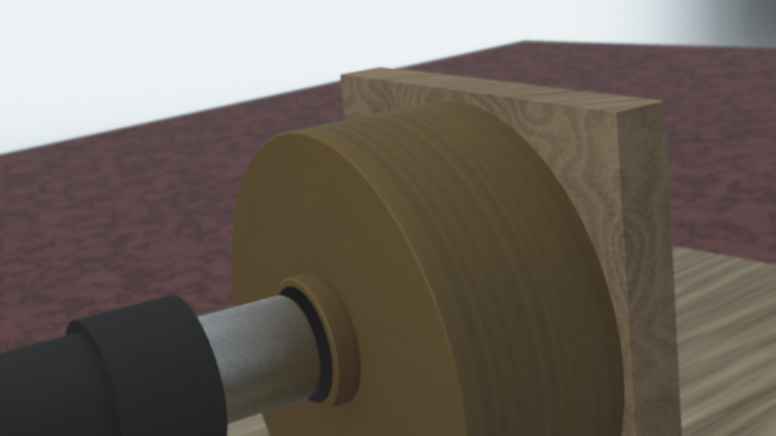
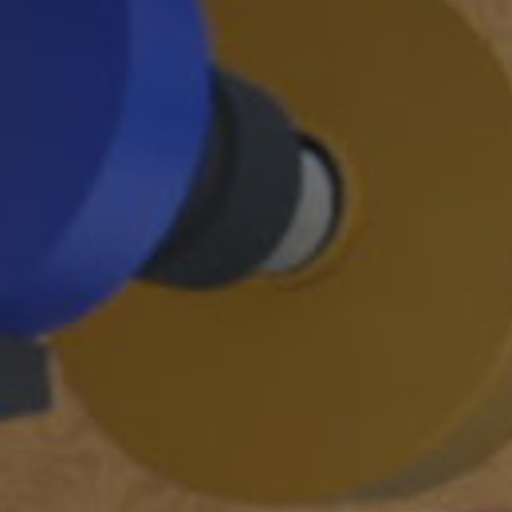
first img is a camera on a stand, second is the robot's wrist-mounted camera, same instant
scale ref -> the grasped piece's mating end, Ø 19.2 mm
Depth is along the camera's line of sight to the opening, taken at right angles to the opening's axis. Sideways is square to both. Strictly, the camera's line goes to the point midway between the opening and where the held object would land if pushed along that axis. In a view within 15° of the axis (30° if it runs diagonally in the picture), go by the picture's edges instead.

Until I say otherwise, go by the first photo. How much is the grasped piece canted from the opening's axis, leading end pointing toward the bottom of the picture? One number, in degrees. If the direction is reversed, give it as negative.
0.1
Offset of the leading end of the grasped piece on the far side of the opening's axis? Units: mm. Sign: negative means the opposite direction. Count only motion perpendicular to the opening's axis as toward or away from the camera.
-2
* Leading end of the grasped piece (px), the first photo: [295, 346]
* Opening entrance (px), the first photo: [303, 344]
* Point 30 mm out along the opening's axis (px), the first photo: [147, 391]
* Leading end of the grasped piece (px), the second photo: [272, 208]
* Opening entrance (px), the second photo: [274, 200]
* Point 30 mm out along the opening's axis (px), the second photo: [167, 160]
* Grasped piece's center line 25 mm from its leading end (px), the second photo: [184, 175]
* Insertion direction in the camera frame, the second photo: [0.54, -0.05, 0.84]
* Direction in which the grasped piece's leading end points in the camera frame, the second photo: [0.54, -0.05, 0.84]
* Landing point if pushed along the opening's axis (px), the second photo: [280, 210]
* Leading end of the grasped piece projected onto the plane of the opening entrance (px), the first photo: [306, 342]
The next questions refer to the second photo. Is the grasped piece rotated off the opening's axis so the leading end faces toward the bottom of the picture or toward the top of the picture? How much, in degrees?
0.1° down
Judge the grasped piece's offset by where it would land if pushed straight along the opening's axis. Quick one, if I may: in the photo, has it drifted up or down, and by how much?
Down, 1 mm
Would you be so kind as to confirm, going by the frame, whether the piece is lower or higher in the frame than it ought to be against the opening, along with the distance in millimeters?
Lower, 1 mm
